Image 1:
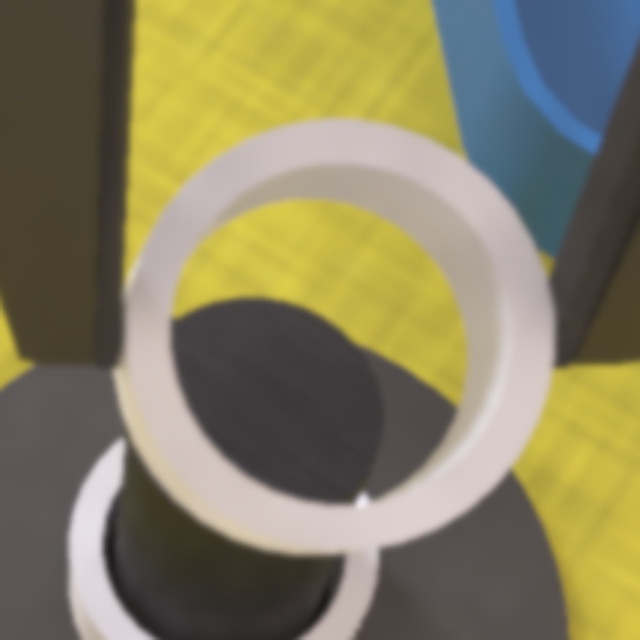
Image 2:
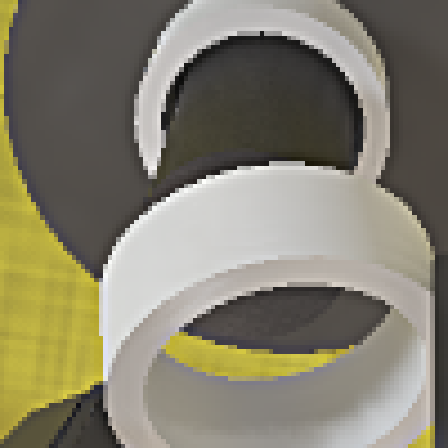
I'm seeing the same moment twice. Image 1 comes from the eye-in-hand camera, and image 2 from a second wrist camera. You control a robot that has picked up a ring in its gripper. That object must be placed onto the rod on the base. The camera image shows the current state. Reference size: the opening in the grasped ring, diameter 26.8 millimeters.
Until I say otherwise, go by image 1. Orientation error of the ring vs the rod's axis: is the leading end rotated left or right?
left
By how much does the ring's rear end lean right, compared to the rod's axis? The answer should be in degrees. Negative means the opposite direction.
7
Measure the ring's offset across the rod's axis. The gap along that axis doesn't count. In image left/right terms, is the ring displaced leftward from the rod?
No
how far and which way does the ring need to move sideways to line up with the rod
3.6 mm left
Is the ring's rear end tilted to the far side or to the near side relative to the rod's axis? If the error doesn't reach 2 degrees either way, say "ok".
near side
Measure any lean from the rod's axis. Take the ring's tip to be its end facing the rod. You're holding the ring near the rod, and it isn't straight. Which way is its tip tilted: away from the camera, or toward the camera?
away
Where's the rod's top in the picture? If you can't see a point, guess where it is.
(255, 410)
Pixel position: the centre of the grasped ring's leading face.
(311, 356)
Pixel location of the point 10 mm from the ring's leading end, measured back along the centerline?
(333, 339)
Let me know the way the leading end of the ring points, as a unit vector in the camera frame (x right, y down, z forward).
[-0.05, 0.02, 1.00]
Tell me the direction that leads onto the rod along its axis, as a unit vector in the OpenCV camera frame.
[0.00, 0.34, 0.94]
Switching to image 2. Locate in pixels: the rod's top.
(245, 248)
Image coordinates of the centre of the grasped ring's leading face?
(271, 290)
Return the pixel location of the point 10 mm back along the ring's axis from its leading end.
(284, 362)
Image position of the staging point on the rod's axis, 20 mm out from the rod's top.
(231, 342)
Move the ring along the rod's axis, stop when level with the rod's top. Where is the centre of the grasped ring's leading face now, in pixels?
(277, 239)
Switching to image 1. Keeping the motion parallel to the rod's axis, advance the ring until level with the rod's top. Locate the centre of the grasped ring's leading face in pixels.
(295, 413)
